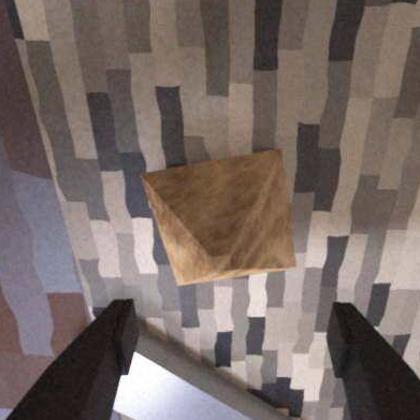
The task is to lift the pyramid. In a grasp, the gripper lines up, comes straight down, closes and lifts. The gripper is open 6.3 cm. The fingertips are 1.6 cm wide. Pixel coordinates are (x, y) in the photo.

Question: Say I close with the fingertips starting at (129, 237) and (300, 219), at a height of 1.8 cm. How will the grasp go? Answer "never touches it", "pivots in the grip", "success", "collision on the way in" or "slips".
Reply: slips
